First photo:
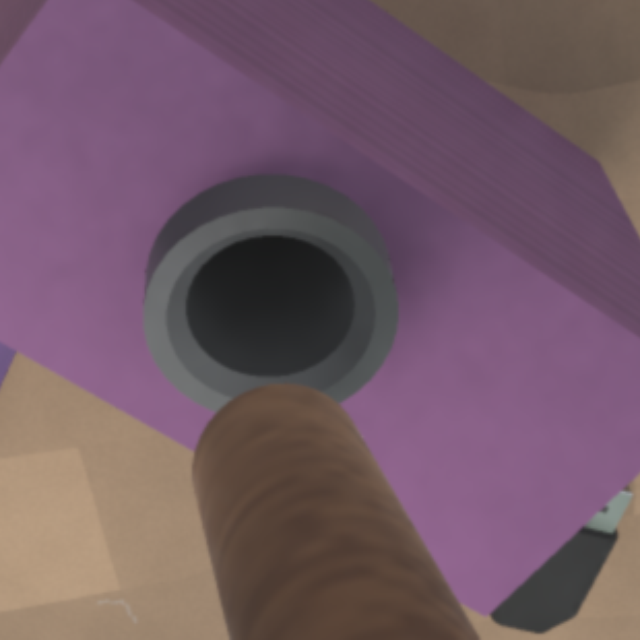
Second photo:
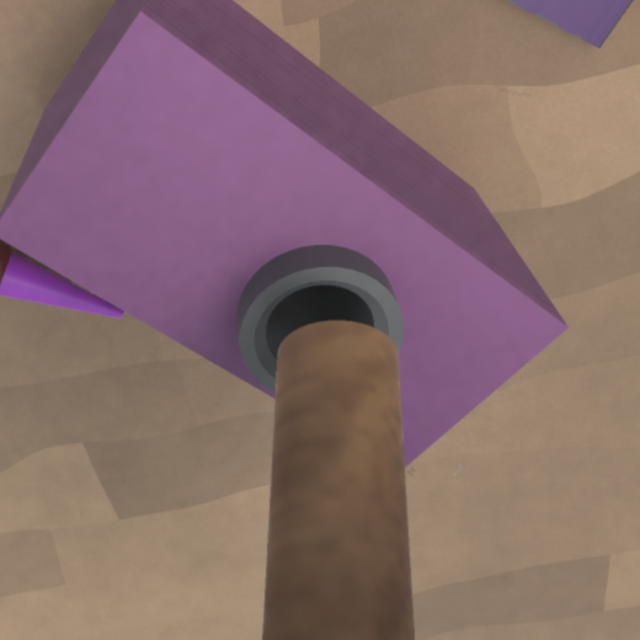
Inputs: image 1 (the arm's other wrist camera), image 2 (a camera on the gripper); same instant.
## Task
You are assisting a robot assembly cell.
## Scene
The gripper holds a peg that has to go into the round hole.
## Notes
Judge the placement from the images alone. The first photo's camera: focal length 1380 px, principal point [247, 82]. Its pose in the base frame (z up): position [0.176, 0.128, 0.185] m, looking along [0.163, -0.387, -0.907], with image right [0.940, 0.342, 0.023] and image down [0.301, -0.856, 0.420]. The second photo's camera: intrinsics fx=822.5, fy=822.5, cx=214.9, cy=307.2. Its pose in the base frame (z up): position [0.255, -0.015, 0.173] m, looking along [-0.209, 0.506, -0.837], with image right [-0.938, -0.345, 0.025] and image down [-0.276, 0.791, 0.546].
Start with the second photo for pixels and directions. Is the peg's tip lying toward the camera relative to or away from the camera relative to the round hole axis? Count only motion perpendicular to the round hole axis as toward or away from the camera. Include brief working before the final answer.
The second photo: tip at [337, 357], round hole at [321, 338]
The first photo: tip at [279, 468], round hole at [271, 318]
Let g be the gap along the axis, d the offset away from the second photo's camera, and s the offset to the right in the second photo
s ≈ 1.6 mm
In the second photo it looks 3.2 mm out along the axis: 0.59 g + 0.81 d - 0.01 s = 3.2
In the first photo it looks 14.4 mm out along the axis: 0.57 g - 0.81 d + 0.17 s = 14.4
Solving: g = 15.0 mm, d = -6.9 mm
Answer: toward

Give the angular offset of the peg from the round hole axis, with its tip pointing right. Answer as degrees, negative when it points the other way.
11

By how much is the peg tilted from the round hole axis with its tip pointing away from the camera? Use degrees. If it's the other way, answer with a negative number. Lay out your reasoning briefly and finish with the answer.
If it were straight, the peg would be seen about 38° from end-on
It's seen about 54° from end-on
Its rear end leans 54 - 38 = 16° away from the camera, so its tip points toward the camera
Answer: -16
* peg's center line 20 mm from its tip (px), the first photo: [317, 562]
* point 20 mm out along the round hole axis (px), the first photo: [279, 443]
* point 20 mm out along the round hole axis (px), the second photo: [340, 418]
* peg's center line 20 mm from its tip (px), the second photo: [337, 483]
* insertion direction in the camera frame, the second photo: [-0.03, -0.55, 0.84]
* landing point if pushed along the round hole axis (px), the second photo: [323, 301]
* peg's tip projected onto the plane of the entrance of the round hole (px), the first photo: [273, 374]

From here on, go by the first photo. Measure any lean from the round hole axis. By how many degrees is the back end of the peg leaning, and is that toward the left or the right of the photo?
8°, toward the right.
